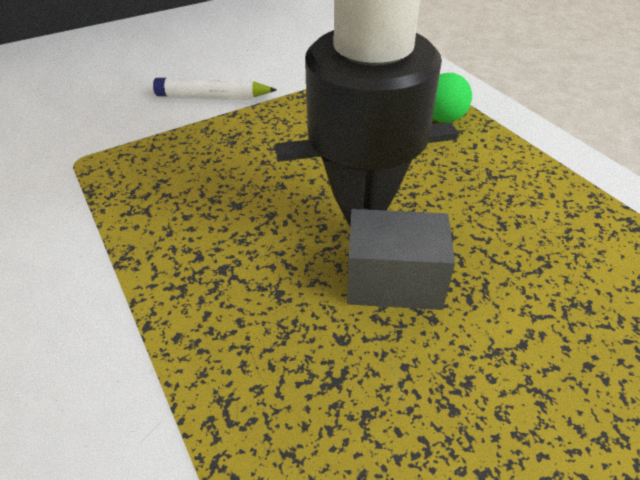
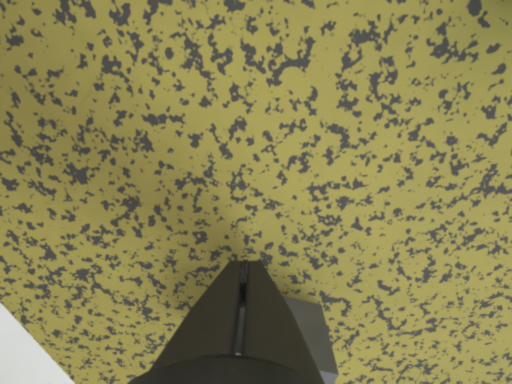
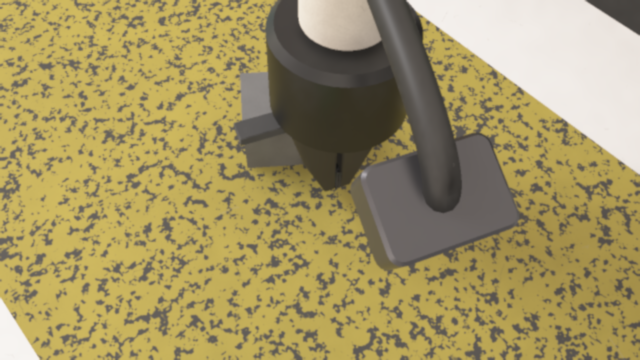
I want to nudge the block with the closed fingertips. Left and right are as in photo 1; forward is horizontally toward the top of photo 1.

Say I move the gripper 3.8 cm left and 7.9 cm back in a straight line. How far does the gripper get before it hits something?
About 1.2 cm
